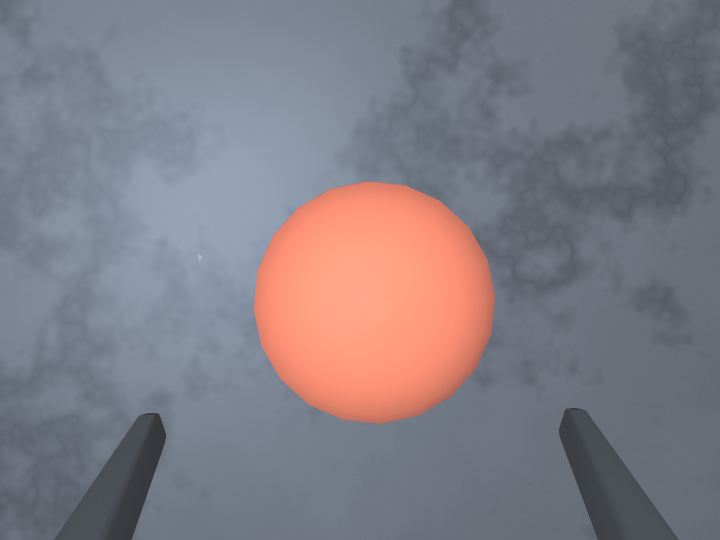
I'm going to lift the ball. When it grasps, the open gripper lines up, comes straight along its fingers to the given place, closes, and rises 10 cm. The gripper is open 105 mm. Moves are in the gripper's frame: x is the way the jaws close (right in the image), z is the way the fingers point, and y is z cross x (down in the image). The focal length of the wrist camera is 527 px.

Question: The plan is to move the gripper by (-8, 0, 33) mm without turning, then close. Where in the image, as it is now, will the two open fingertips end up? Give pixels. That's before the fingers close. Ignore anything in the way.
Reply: (168, 341) and (502, 337)

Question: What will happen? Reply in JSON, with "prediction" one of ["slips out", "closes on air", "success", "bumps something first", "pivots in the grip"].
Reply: {"prediction": "slips out"}
